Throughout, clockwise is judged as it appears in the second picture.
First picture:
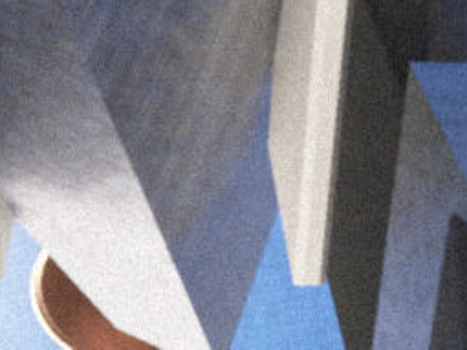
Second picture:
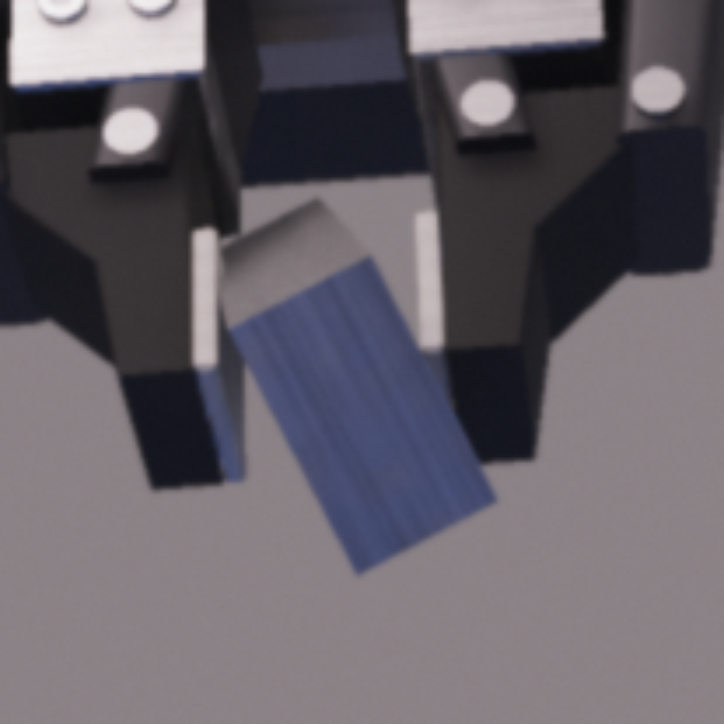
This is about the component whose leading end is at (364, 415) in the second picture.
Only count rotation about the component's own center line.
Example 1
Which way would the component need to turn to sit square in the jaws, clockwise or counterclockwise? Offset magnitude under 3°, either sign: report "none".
Clockwise
